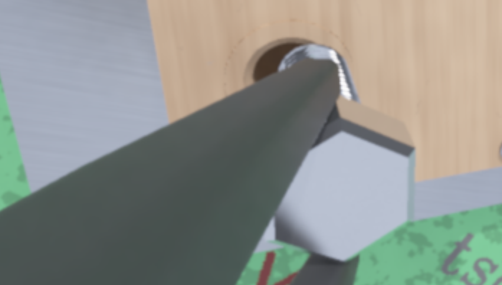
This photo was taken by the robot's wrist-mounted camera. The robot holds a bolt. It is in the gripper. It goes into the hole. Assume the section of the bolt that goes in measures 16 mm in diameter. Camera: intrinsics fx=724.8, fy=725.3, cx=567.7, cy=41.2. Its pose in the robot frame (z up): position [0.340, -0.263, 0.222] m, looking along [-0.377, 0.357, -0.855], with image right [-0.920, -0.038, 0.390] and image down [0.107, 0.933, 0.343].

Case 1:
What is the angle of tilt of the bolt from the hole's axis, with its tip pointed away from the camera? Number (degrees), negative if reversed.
0
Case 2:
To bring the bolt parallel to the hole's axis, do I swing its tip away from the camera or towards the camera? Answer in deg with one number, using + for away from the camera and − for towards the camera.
0
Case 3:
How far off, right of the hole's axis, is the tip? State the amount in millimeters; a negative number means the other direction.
4.9
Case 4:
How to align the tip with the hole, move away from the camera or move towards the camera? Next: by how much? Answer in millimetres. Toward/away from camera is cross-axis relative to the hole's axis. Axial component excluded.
0.2 mm away
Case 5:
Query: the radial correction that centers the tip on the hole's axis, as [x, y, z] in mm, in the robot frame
[4.9, 0.6, 0.0]
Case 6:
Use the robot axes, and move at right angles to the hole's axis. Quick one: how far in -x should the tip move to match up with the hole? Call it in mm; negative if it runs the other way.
-4.9
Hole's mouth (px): (291, 78)
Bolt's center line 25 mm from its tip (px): (324, 120)
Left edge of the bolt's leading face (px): (280, 80)
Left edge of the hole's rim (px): (253, 86)
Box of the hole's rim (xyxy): [252, 45, 328, 110]
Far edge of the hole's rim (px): (297, 110)
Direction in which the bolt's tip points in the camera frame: [-0.39, -0.34, 0.85]
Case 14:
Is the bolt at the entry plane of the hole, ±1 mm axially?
Yes
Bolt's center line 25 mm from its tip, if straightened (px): (324, 120)
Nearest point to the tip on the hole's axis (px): (291, 78)
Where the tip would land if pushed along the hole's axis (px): (313, 73)
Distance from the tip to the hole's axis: 4.9 mm
